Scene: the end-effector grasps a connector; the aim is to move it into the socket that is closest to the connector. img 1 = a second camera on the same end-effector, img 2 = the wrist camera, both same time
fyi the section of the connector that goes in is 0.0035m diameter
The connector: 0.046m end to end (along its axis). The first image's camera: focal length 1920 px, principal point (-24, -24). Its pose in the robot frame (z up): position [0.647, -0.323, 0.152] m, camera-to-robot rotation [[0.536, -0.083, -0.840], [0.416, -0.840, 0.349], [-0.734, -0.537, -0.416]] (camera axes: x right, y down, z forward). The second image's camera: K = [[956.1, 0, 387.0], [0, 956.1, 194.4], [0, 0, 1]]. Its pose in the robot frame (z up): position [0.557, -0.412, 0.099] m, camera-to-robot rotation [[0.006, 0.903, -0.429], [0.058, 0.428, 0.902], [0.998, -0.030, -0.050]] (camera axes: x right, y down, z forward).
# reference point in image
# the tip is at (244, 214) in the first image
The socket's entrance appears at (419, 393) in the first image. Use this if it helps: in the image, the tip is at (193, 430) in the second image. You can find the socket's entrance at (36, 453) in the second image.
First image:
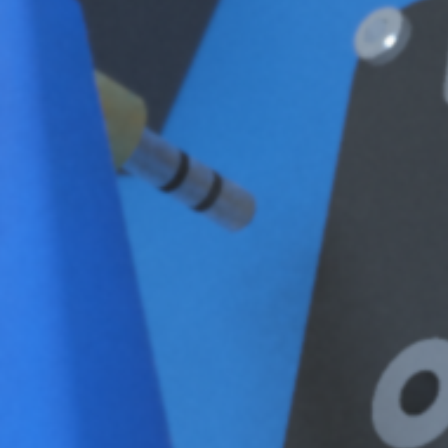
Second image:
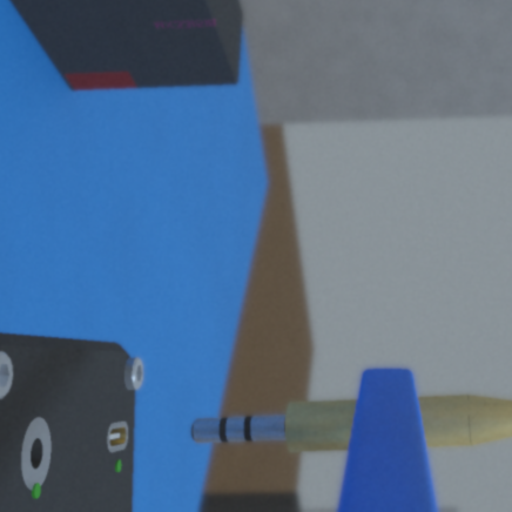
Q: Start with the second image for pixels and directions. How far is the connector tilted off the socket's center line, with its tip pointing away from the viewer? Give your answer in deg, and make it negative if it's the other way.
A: 4
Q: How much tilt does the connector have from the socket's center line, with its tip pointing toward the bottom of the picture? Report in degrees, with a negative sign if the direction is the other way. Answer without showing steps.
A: 1
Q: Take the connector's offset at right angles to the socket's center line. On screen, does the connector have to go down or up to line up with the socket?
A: Down
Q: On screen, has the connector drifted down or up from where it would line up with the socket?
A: Up
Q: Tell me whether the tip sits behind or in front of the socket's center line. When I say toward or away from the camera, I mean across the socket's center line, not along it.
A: Behind
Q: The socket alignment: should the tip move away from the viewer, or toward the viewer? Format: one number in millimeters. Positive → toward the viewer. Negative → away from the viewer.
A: 5.8
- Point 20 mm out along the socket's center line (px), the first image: (252, 276)
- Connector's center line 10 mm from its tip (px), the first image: (152, 159)
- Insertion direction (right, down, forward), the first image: [0.73, 0.54, 0.42]
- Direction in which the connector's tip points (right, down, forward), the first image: [0.76, 0.48, 0.43]
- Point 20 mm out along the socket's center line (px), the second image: (181, 451)
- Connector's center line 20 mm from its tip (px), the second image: (332, 425)
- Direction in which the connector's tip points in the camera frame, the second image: [-0.99, 0.06, 0.11]
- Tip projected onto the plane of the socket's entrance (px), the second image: (54, 433)
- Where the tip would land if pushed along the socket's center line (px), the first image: (407, 331)
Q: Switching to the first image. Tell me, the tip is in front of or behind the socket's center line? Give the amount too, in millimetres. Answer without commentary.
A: 5.3 mm behind
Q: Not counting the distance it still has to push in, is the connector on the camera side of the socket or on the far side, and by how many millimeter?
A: On the far side, 5.3 mm.
